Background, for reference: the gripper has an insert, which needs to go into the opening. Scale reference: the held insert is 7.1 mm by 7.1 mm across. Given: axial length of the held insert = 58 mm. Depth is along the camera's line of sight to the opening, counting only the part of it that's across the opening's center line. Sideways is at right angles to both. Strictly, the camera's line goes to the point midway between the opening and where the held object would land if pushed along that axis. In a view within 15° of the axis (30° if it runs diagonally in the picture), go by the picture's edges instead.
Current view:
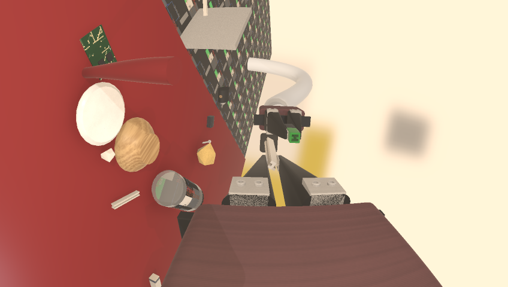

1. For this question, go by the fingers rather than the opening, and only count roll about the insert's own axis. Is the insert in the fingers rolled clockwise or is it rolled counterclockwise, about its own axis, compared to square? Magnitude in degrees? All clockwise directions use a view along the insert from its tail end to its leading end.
Can't tell exactly from this view: somewhere between 36 degrees clockwise and 4 degrees counterclockwise. I'd look again from closer, or from another side.
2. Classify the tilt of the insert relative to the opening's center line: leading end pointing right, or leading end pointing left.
right
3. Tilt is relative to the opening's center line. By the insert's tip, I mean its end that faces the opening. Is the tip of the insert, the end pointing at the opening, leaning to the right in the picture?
Yes
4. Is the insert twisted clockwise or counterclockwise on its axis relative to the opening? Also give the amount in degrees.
Unclear from this view: somewhere between 58 degrees clockwise and 19 degrees clockwise. A closer look or another angle would help.
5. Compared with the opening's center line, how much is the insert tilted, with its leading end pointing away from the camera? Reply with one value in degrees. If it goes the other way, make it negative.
-4
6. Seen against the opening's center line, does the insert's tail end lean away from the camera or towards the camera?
away
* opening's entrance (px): (294, 137)
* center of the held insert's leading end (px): (268, 141)
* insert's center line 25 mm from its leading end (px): (270, 150)
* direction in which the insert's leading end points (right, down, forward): [0.01, -0.36, 0.93]
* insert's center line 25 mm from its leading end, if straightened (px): (270, 148)
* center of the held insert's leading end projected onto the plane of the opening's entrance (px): (268, 139)
